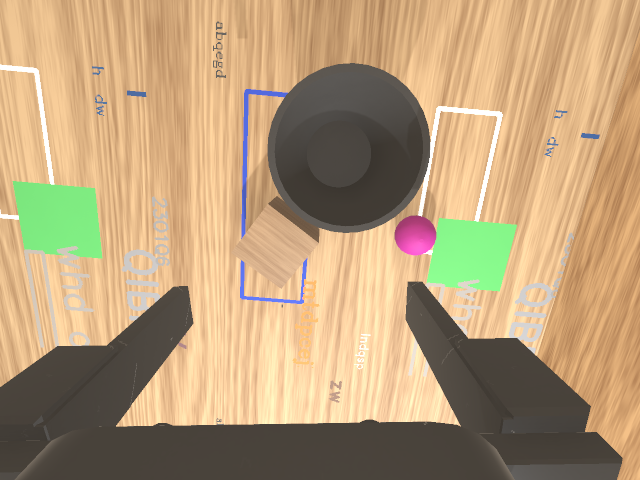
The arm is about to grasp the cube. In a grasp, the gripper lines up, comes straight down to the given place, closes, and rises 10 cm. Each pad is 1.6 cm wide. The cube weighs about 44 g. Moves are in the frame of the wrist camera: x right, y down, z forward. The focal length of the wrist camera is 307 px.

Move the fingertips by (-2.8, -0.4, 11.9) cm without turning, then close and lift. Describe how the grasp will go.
It slips out as the fingers close.

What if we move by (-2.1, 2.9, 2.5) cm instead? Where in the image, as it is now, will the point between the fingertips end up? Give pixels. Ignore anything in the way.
(256, 354)

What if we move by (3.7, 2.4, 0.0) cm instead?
(392, 364)

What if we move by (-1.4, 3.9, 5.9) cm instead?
(282, 348)

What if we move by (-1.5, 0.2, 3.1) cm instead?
(272, 294)

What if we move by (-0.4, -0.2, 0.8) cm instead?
(289, 294)

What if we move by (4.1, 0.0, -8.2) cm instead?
(582, 438)

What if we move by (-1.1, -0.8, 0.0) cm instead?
(269, 283)
